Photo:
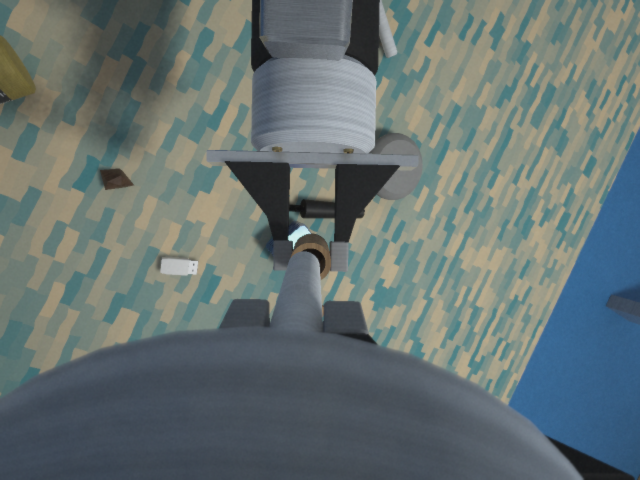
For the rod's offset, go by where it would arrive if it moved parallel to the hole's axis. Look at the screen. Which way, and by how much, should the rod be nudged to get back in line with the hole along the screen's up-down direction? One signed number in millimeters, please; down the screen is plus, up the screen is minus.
+1.9 mm

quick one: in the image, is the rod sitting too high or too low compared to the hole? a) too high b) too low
a

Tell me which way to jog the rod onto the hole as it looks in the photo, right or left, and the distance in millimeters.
Right, 2.7 millimeters

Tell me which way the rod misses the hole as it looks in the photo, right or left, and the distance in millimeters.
Left, 2.7 millimeters

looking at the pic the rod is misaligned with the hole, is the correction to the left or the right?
to the right
